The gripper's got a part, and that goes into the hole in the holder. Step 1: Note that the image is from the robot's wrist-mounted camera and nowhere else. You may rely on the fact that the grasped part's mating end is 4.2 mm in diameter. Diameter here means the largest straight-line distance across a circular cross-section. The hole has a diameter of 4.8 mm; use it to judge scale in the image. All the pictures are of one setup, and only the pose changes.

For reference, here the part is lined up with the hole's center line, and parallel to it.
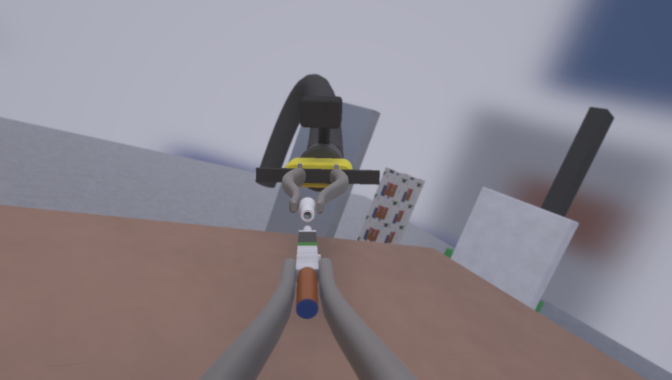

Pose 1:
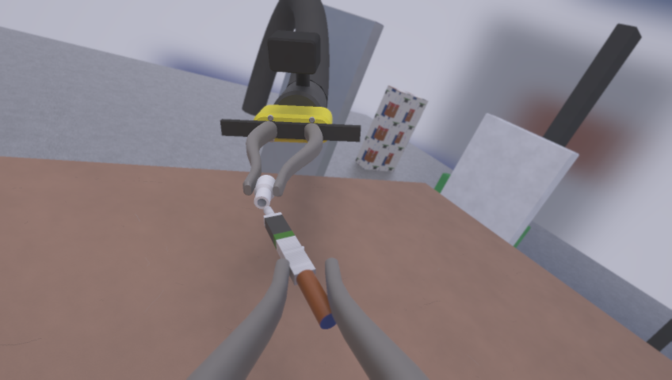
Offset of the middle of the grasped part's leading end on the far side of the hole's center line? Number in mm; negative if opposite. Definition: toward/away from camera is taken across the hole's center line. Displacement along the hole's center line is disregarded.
-2

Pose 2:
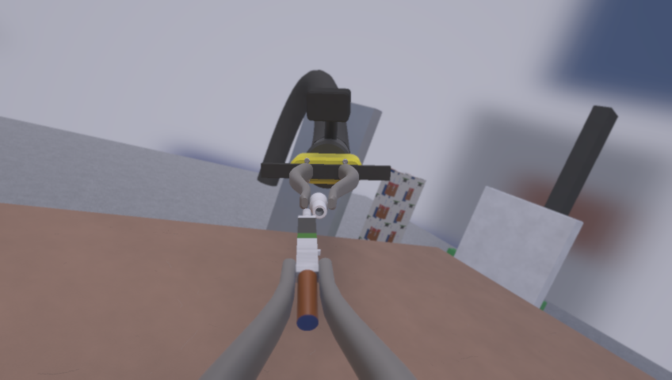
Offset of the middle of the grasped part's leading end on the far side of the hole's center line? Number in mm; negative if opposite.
-4
